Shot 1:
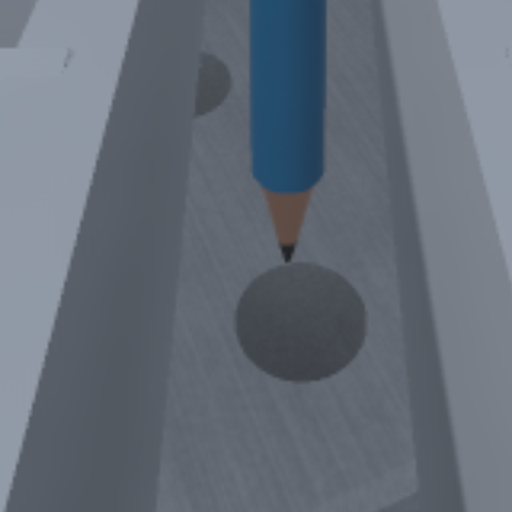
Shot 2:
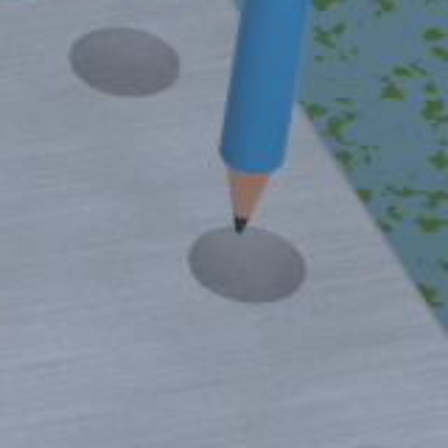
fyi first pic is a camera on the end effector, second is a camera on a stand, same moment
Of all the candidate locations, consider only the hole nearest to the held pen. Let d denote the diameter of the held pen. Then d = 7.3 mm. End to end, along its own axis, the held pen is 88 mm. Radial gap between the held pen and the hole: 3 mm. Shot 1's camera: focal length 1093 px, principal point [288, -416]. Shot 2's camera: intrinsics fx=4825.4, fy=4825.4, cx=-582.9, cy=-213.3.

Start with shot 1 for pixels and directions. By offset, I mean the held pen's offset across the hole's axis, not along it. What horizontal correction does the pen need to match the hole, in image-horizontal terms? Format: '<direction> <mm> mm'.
right 1 mm
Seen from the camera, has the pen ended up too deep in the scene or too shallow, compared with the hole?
Too deep
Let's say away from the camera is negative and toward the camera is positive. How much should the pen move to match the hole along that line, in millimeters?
+2 mm
